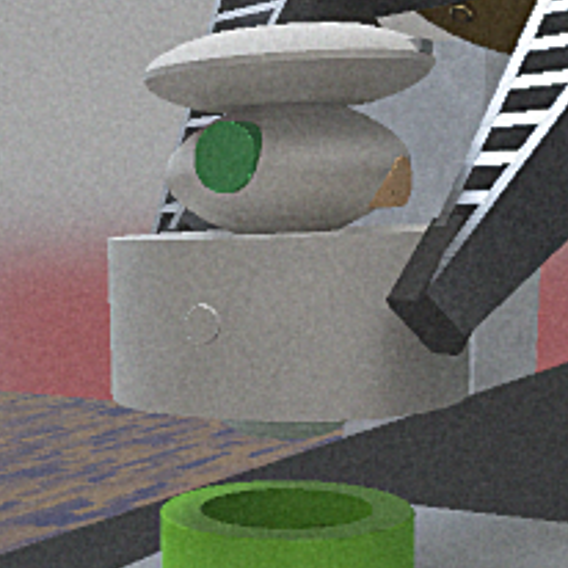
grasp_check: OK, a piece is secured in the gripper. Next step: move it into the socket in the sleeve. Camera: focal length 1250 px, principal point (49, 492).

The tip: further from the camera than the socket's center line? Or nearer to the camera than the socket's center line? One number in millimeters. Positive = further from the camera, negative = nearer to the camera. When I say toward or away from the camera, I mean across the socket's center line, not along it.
0.0
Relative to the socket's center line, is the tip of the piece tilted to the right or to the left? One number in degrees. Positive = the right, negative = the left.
0
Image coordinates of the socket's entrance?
(285, 507)
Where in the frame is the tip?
(285, 430)
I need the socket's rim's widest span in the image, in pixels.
174 px
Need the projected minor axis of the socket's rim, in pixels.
41 px
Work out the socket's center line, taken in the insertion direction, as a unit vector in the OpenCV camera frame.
[0.04, 0.97, 0.22]
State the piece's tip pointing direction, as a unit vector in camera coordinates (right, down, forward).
[0.04, 0.97, 0.22]
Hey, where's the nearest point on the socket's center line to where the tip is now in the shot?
(285, 430)
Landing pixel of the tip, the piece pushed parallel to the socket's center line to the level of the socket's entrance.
(285, 507)
